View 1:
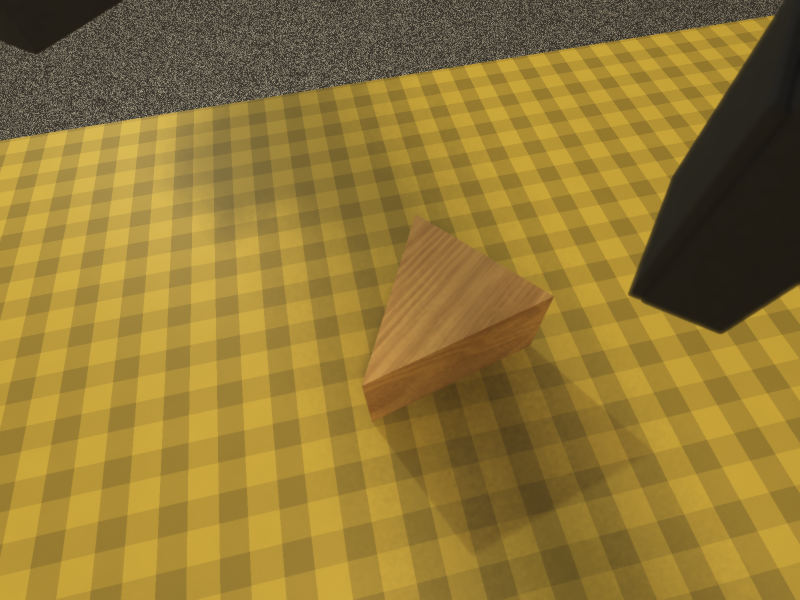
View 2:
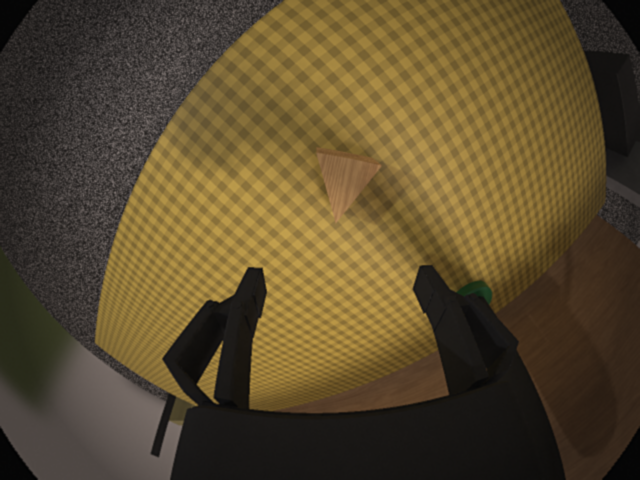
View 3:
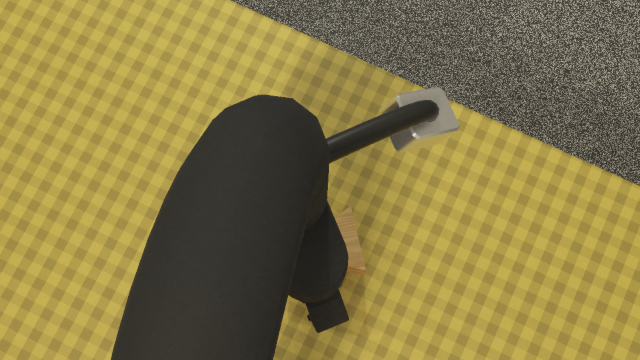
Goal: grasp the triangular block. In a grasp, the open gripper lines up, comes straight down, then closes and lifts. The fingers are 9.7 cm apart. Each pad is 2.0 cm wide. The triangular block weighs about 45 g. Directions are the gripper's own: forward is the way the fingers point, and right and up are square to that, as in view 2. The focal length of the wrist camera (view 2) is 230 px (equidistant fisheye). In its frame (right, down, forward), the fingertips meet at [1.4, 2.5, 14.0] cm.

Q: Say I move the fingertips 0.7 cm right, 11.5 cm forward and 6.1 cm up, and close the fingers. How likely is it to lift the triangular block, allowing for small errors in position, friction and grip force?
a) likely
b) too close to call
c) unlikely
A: b

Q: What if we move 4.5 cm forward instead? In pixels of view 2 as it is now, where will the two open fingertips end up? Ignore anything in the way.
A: [275, 242] and [396, 241]

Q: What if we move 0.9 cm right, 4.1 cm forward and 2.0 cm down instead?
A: [287, 266] and [402, 264]
